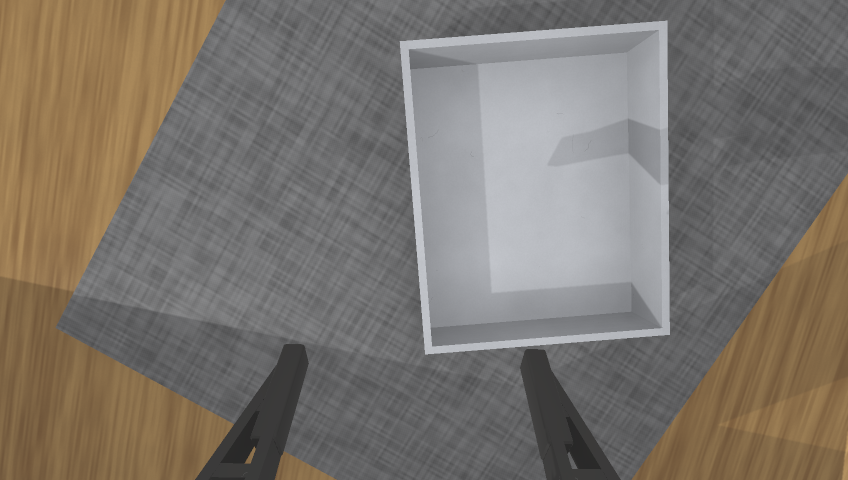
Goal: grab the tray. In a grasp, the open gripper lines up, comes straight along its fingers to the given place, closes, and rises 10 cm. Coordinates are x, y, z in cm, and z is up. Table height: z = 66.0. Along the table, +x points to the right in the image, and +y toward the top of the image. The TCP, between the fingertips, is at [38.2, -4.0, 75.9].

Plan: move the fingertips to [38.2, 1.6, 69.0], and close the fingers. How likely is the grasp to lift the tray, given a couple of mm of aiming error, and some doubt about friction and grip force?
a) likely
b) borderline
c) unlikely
b

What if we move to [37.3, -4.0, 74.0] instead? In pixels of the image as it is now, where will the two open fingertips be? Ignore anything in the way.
[296, 334] and [485, 338]

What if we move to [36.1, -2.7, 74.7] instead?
[258, 307] and [458, 312]

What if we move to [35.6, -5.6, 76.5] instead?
[224, 408] and [447, 412]

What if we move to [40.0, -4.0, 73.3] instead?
[368, 328] and [547, 332]
